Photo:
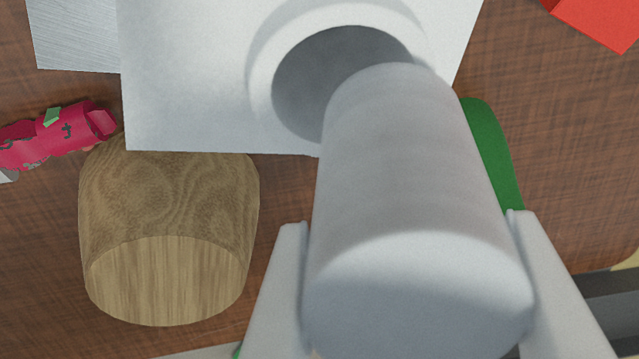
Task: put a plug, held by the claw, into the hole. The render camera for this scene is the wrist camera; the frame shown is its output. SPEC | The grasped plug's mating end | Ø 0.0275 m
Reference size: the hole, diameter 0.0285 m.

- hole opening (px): (345, 90)
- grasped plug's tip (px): (393, 125)
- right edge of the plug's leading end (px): (461, 108)
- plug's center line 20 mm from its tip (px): (401, 191)
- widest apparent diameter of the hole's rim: 148 px
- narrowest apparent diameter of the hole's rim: 118 px
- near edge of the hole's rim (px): (324, 29)
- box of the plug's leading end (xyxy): [324, 62, 461, 179]
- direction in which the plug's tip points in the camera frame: [-0.03, -0.59, 0.81]
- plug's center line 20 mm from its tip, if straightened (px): (420, 203)
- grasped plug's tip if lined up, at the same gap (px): (352, 116)
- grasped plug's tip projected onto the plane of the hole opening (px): (384, 99)
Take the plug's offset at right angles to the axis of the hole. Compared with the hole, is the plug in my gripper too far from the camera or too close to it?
It's too far from the camera.
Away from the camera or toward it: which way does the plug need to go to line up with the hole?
toward
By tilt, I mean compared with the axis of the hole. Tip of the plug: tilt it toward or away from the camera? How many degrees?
Toward, 10.5°
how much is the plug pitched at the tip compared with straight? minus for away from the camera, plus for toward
-10.5°
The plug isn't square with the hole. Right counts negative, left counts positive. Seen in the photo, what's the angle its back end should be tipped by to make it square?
-6.9°
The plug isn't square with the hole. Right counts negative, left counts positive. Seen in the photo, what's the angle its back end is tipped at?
6.9°
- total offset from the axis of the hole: 8.4 mm
